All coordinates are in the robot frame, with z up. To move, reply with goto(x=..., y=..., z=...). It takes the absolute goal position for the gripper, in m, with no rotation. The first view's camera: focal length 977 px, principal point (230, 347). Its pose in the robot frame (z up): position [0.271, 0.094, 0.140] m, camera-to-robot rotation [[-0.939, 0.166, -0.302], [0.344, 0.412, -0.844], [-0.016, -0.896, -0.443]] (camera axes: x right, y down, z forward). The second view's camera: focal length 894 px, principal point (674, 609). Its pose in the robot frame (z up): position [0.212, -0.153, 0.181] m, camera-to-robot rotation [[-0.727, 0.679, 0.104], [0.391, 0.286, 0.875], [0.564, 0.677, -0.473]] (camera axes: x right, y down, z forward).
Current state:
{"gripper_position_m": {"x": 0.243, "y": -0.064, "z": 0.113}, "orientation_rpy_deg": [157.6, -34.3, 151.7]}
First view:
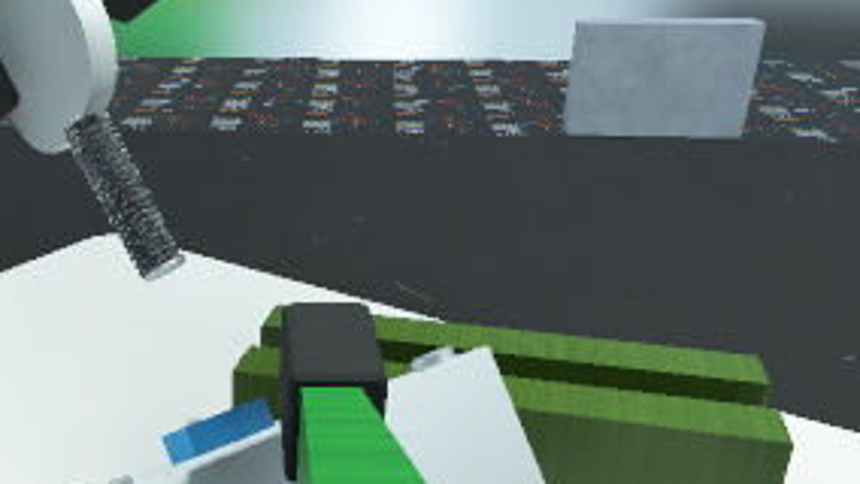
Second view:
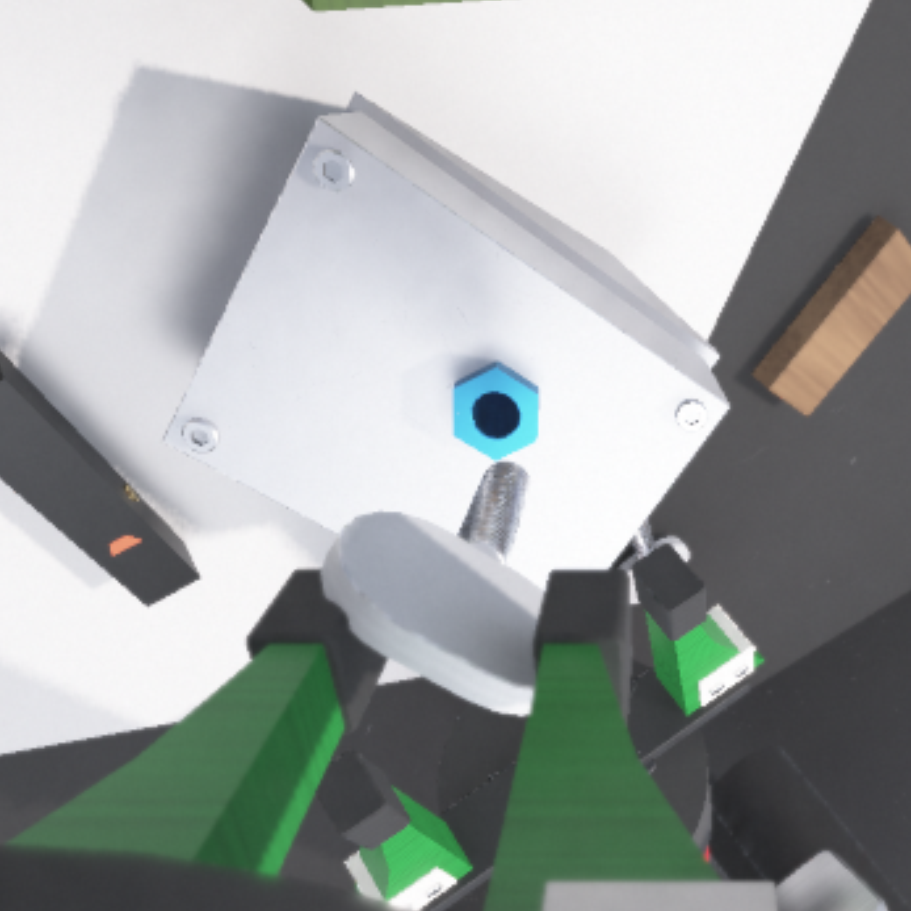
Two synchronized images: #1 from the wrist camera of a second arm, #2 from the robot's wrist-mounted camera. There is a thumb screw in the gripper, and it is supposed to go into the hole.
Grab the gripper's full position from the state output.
{"x": 0.243, "y": -0.064, "z": 0.113}
